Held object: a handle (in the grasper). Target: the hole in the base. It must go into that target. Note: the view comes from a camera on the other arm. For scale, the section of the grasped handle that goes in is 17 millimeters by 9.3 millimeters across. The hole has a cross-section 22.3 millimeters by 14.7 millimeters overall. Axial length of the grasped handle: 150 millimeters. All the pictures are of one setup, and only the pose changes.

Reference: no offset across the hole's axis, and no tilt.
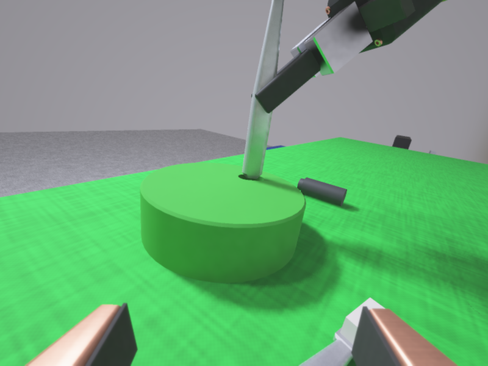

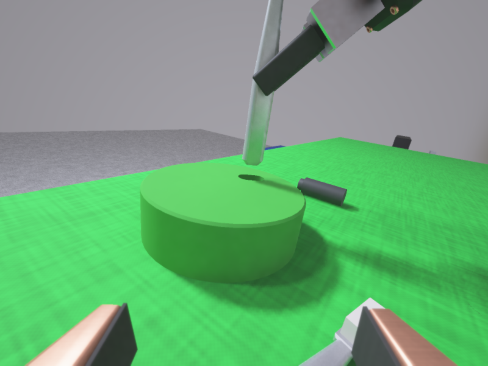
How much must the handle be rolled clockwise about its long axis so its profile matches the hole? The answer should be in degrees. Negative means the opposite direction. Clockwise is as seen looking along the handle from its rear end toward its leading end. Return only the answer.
0
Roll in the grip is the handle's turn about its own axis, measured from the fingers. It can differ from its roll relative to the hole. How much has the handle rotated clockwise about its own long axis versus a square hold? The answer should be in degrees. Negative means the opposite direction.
-14
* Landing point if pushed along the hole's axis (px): [249, 177]
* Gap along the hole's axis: 11 mm
